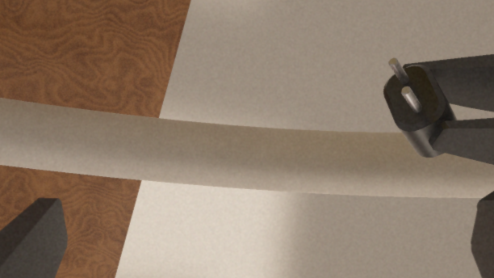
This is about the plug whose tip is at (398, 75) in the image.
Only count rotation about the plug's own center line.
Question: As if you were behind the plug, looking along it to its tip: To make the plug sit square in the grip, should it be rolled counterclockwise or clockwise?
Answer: clockwise

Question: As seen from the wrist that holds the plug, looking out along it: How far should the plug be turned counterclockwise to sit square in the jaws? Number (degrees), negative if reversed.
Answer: -7
